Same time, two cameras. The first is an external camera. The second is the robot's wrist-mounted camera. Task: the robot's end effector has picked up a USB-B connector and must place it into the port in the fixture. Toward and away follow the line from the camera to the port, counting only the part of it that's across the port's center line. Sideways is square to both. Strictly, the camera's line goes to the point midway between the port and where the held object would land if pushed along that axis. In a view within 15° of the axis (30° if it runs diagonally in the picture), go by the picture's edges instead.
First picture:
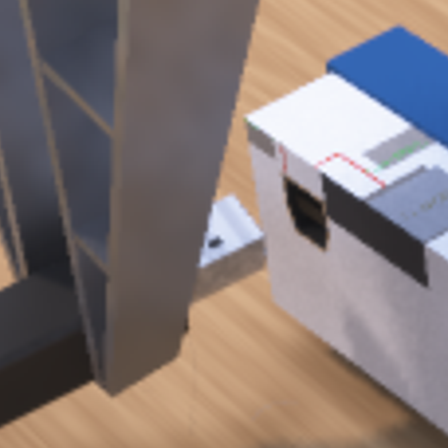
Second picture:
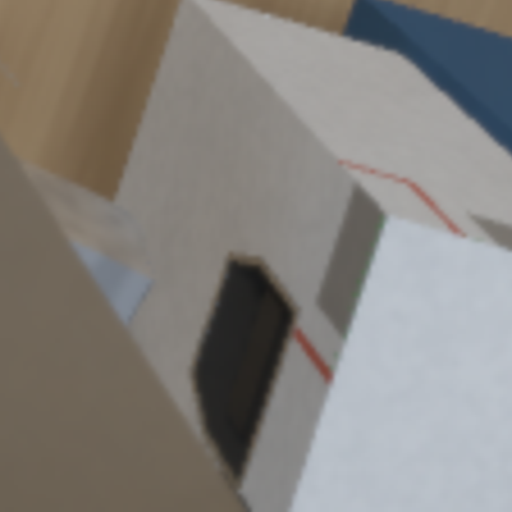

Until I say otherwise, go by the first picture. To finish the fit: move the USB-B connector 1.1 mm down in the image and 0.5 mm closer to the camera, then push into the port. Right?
Not yet. Swing the USB-B connector's tail end 9° closer to the camera, pivoting on its leading end. Turn it 12° counterclockwise, as seen from its tail end. Then make that move, and slide it straight in.
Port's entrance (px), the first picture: (307, 214)
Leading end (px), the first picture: (252, 233)
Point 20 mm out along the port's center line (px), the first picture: (174, 286)
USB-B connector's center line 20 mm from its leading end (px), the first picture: (107, 305)
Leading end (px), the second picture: (107, 298)
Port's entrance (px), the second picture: (239, 356)
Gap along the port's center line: 7.5 mm
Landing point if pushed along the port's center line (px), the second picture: (250, 339)
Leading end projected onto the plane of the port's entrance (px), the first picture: (301, 207)
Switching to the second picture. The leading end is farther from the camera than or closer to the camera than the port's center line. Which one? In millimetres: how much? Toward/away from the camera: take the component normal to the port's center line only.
0.9 mm closer
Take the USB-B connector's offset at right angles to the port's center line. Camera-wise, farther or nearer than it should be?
Nearer
